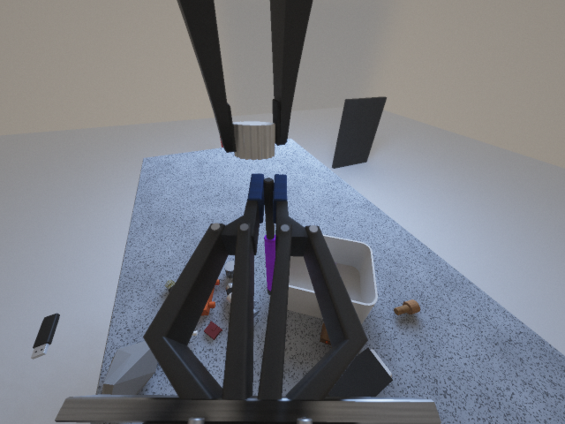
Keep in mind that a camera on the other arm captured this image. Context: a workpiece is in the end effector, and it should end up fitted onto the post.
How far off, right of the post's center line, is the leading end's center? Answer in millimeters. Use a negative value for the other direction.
-7.5
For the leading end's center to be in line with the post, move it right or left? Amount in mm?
7.5 mm right
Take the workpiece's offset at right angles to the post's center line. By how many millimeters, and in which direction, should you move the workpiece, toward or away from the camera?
2.6 mm away from the camera
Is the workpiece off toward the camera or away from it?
toward
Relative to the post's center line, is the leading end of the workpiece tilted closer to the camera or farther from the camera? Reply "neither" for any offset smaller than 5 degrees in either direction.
closer
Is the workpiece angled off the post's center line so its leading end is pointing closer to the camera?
yes
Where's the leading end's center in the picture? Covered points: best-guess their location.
[255, 155]
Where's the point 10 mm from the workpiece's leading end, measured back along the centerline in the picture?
[254, 137]
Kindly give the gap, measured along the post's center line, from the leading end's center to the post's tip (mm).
18.4
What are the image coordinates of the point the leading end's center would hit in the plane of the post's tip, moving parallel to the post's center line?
[257, 182]
